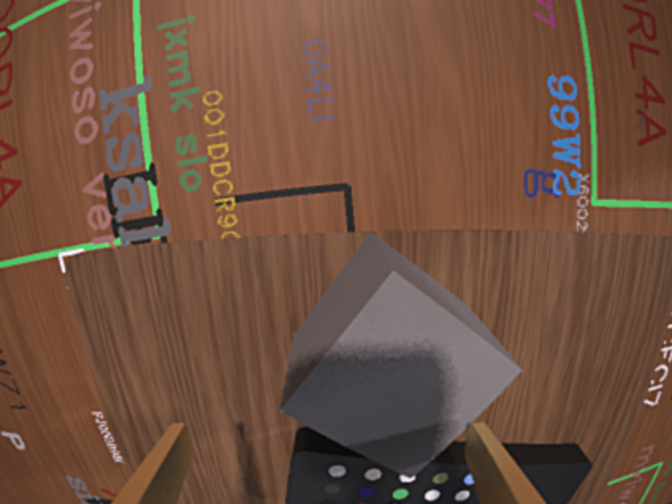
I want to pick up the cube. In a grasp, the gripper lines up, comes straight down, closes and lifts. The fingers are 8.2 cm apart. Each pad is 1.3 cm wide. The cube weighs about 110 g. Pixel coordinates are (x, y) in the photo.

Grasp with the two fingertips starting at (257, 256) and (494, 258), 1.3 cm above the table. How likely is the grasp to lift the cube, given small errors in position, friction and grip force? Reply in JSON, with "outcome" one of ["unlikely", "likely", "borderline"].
{"outcome": "unlikely"}
